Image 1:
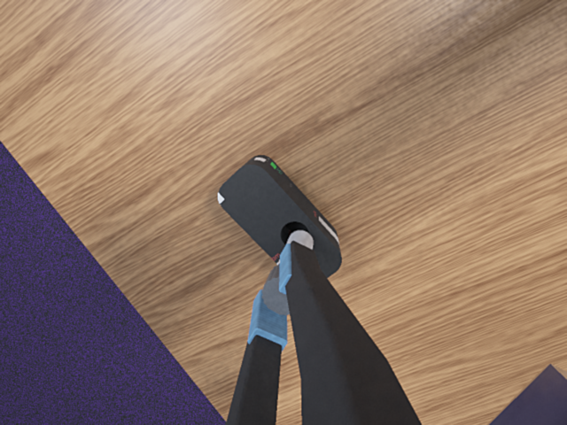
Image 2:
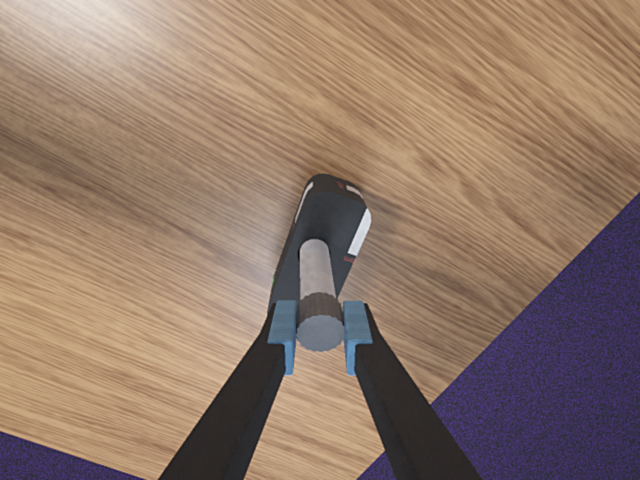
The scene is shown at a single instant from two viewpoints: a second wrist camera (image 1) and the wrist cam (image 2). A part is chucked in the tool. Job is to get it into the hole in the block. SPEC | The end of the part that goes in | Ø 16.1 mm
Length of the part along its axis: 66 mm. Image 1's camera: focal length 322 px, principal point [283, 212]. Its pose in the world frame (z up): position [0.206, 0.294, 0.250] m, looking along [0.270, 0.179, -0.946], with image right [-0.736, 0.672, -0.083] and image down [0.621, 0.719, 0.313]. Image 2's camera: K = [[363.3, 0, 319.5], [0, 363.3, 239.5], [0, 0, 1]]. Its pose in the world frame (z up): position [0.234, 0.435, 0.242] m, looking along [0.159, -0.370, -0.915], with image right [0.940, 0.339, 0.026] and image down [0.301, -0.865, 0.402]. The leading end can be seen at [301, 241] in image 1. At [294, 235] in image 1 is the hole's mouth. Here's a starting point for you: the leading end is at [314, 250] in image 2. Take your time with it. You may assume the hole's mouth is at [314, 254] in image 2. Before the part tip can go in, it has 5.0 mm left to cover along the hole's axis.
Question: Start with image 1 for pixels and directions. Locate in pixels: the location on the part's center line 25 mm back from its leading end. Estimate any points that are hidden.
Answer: [295, 258]
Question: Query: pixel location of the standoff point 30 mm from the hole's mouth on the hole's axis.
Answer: [292, 254]
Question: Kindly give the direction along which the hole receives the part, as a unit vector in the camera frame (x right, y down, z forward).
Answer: [0.08, -0.31, 0.95]
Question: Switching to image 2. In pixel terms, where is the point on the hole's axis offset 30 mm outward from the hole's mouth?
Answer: [314, 280]
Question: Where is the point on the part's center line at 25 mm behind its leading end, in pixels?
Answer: [316, 276]
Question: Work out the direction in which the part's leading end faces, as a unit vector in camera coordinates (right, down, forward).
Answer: [-0.05, -0.48, 0.87]
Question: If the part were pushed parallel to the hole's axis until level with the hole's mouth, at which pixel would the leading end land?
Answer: [314, 247]
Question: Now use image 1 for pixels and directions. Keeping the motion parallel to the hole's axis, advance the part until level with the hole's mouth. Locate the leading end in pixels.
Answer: [301, 238]
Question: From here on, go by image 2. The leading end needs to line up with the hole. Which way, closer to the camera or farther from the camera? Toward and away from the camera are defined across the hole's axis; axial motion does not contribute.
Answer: farther
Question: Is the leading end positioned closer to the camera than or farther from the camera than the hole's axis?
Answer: closer
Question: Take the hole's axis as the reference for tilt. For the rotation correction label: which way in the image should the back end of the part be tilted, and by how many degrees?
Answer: Left, 2°
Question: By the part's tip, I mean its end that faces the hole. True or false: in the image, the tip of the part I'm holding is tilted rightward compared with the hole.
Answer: False
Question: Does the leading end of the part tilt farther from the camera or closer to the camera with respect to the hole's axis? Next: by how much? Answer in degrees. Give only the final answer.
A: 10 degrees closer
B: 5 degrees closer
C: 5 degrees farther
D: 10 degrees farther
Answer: B
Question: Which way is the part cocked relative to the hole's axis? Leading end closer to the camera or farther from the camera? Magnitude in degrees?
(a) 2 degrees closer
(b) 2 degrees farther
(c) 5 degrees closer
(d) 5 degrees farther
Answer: c
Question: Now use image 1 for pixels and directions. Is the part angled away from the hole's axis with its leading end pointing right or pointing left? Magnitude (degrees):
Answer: 5 degrees right
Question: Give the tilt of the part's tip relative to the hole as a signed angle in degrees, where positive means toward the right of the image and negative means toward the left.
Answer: +5°
